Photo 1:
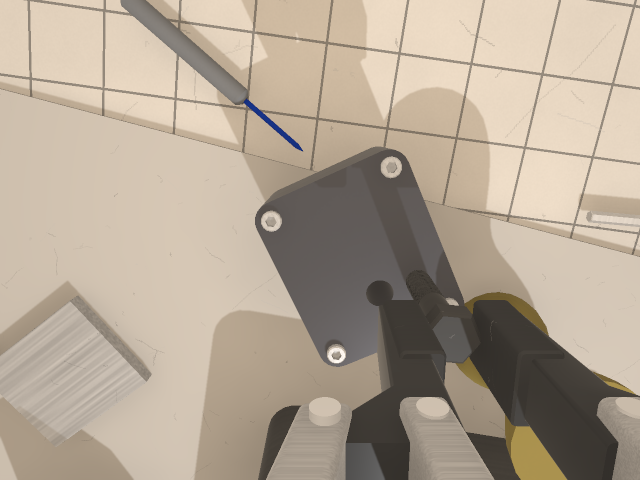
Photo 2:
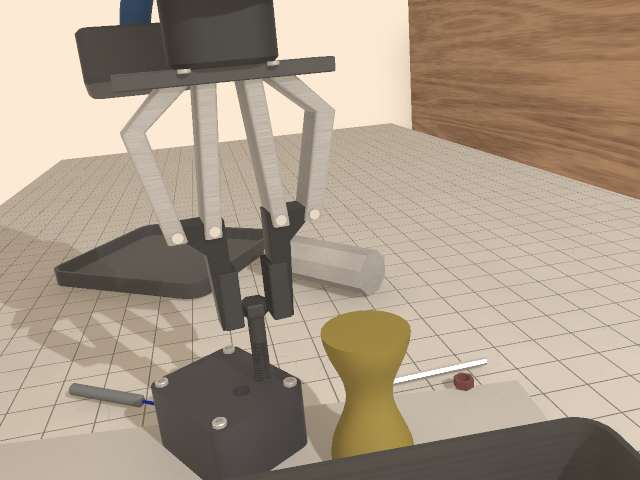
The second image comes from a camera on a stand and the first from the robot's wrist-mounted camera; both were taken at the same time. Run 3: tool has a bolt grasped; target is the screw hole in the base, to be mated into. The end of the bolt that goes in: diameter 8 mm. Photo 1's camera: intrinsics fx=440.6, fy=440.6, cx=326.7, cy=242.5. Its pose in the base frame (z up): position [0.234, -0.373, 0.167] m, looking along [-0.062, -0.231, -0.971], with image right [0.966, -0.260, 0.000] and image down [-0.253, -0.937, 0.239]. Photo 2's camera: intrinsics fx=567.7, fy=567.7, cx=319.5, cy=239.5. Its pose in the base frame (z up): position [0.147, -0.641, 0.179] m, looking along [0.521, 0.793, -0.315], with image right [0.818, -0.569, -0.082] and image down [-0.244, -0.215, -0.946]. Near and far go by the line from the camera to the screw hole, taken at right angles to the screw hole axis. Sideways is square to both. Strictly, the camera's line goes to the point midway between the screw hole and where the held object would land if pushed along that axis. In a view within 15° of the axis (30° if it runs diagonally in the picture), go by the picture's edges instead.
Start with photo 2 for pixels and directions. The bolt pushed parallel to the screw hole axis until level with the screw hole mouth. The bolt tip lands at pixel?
[263, 379]
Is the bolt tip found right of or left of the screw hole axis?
right
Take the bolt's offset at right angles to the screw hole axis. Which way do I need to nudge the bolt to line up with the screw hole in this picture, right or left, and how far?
Left, 10.9 mm
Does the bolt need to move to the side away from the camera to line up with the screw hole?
No
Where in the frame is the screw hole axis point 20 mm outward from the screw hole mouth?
[235, 352]
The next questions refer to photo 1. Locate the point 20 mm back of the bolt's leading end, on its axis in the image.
[432, 305]
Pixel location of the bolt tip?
[417, 281]
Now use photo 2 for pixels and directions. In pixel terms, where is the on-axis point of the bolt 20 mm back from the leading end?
[258, 340]
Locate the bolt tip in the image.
[263, 377]
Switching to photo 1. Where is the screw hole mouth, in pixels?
[379, 293]
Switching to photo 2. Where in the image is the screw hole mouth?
[241, 390]
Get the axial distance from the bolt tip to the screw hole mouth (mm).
1.0 mm
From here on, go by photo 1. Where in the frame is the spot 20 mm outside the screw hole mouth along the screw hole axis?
[388, 318]
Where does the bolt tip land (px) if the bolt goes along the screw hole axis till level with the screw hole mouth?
[417, 280]
